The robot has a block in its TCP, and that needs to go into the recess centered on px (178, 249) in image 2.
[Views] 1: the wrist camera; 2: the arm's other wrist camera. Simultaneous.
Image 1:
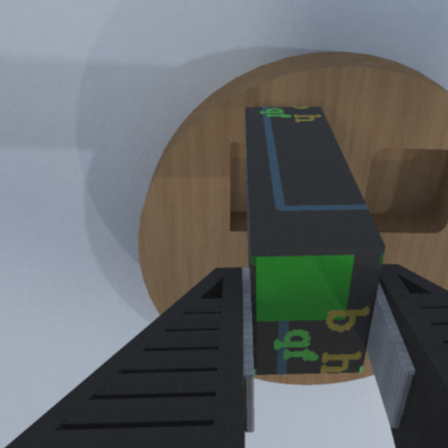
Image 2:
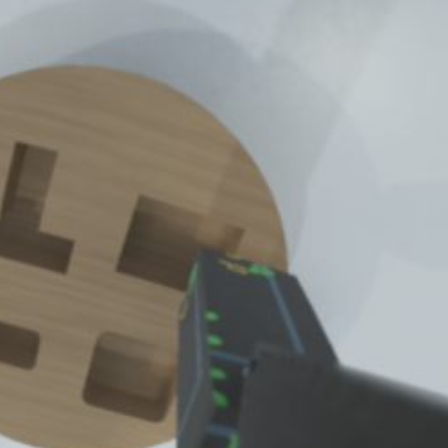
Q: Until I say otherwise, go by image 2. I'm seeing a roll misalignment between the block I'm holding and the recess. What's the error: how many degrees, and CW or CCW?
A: 2.4° CCW

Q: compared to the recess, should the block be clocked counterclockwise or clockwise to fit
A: clockwise

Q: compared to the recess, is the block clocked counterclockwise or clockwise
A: counterclockwise

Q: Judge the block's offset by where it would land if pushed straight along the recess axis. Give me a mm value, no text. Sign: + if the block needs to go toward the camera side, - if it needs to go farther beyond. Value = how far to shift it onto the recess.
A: 10.4

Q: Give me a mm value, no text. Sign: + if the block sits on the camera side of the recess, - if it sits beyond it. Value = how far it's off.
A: -10.4

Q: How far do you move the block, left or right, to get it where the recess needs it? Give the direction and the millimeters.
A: 16.2 mm left

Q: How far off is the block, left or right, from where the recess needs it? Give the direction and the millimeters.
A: 16.2 mm right
